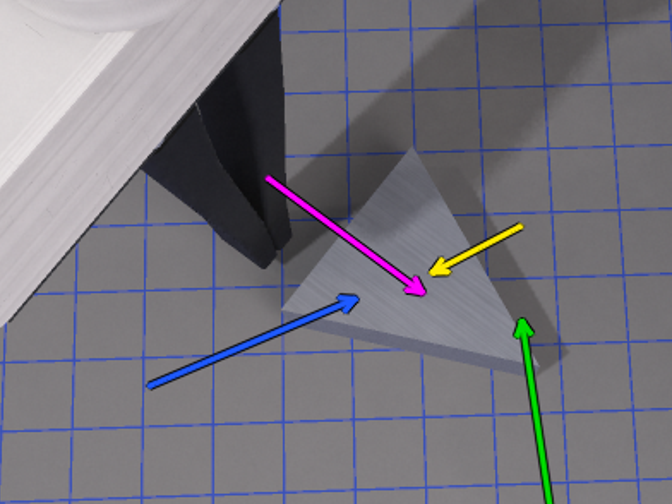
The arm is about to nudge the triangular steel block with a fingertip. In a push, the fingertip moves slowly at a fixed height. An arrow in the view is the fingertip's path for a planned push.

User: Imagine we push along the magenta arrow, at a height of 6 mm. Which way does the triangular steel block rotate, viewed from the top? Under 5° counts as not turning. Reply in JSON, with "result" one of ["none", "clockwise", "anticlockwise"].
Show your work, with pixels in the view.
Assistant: The push goes from (268, 178) to (422, 292).
In the view, it goes mostly right.
The center of mass is at (410, 280).
The push's line passes through the center of mass.
Pushing right, through the center of mass, slides it with almost no turn.
Answer: {"result": "none"}
